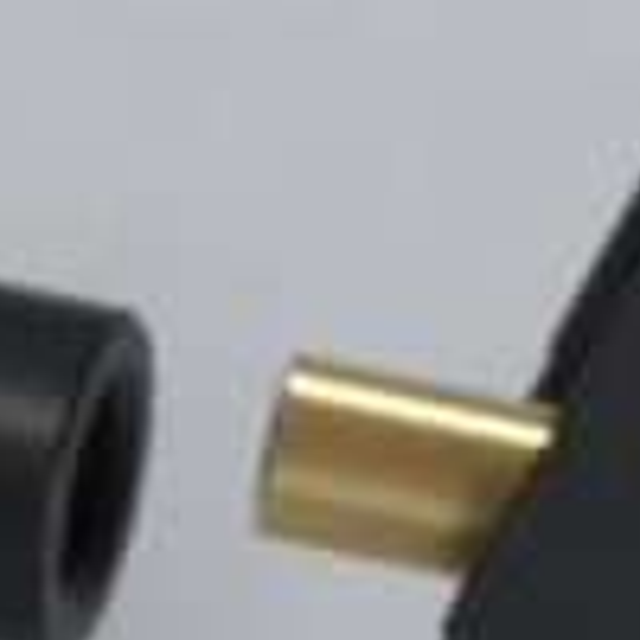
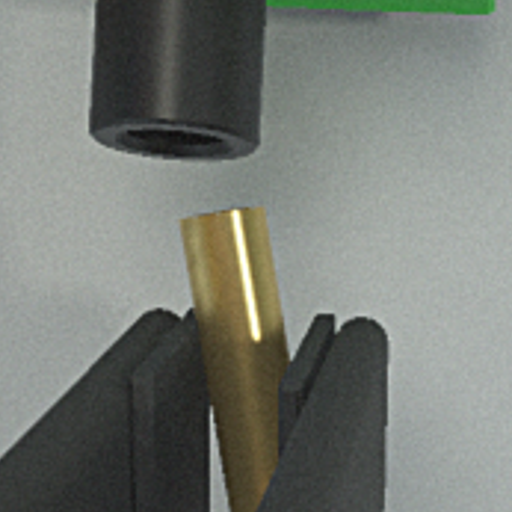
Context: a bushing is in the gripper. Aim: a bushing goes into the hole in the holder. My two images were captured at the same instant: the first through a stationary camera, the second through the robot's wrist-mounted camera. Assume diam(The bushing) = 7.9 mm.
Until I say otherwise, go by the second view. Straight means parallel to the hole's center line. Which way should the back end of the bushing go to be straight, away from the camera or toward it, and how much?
Toward the camera, 12 degrees.
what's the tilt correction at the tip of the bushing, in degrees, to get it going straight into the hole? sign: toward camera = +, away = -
-12°
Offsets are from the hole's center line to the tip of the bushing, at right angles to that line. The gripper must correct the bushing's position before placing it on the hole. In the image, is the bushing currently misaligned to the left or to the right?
To the right
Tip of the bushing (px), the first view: [272, 442]
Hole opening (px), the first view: [100, 490]
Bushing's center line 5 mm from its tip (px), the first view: [389, 468]
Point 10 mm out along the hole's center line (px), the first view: [332, 541]
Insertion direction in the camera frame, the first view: [-0.95, -0.19, 0.25]
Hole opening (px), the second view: [174, 143]
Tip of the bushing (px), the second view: [221, 212]
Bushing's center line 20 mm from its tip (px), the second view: [258, 429]
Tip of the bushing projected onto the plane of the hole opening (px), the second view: [224, 146]
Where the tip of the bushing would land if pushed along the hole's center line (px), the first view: [135, 412]
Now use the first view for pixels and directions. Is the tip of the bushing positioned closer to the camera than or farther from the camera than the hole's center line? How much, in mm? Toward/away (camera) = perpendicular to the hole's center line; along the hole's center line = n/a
Farther, 2.9 mm
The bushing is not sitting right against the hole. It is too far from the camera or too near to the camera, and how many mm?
Too far from the camera, by 2.9 mm.
